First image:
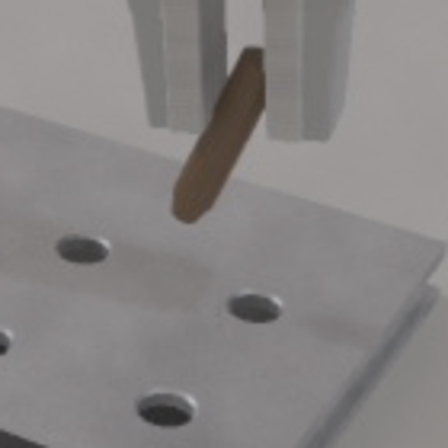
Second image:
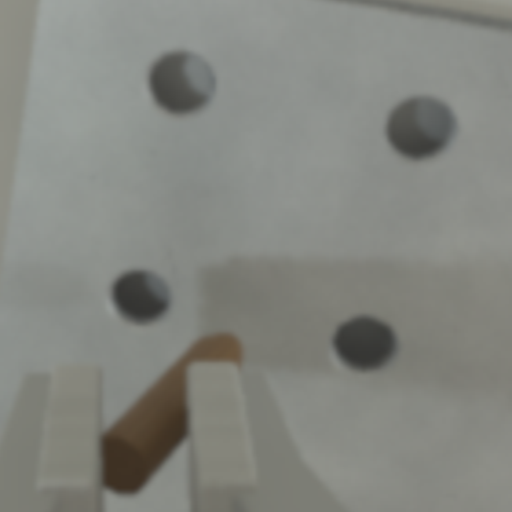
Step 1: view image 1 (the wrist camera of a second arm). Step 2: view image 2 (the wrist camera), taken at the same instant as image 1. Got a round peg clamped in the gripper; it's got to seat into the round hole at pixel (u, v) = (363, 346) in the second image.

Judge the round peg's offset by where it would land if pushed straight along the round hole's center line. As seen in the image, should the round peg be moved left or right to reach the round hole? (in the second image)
Right
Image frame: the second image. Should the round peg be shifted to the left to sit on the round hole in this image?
No
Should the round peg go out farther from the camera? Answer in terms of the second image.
Yes
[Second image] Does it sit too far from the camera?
No.
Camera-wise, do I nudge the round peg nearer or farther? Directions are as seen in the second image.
farther
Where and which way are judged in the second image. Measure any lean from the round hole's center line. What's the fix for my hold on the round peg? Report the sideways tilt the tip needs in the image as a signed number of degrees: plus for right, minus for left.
-19.2°
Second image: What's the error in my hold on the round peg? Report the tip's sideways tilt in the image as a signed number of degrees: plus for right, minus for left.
19.2°
